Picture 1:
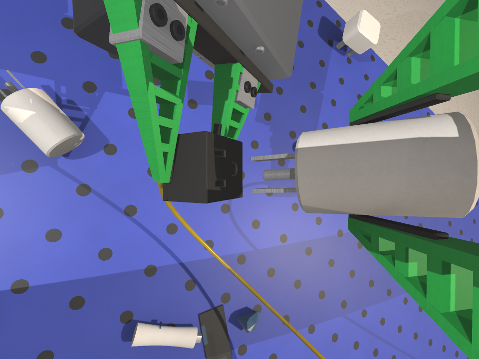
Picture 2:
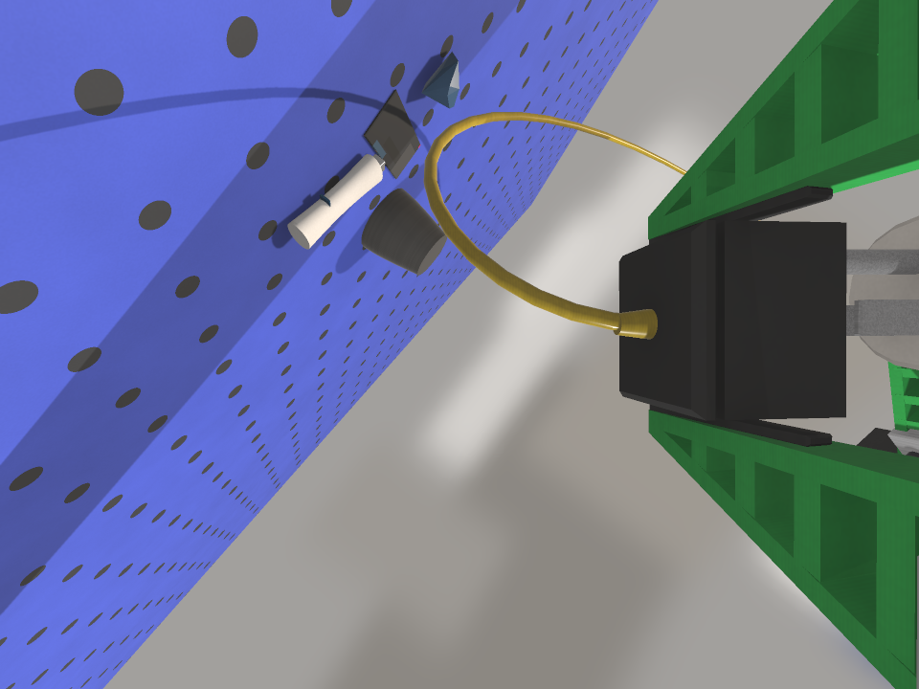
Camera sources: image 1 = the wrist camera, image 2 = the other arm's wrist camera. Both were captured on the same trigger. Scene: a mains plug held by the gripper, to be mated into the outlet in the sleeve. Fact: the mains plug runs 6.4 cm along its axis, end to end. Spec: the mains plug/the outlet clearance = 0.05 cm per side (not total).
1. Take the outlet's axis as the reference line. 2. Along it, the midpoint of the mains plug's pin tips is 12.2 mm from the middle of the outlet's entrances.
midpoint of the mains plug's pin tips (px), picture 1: (259, 175)
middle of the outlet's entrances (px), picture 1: (227, 168)
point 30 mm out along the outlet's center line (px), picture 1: (297, 166)
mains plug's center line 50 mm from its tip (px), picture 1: (402, 167)
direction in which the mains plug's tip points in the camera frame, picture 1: [-0.88, 0.04, 0.47]
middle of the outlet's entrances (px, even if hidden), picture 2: (776, 323)
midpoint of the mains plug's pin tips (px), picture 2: (824, 292)
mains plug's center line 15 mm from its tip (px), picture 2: (899, 292)
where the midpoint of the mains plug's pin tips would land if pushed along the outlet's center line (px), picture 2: (764, 292)
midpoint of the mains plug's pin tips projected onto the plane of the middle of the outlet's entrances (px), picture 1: (234, 175)

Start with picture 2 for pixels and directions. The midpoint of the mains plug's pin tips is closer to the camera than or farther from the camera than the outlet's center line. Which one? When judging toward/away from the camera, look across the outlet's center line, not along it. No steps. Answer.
farther

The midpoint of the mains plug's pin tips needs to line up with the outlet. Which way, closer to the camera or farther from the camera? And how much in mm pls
closer, 3 mm

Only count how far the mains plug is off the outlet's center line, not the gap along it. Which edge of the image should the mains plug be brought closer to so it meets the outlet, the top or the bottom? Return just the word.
bottom

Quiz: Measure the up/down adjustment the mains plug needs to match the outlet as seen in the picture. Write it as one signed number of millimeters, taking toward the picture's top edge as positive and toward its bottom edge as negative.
-6 mm

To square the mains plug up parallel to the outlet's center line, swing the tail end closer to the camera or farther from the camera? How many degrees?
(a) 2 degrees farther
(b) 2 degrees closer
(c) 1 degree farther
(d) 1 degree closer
a

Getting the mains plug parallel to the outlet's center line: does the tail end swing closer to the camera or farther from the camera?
farther

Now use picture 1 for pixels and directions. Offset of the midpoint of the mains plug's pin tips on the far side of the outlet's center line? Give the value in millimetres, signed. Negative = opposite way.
6

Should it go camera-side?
Yes.
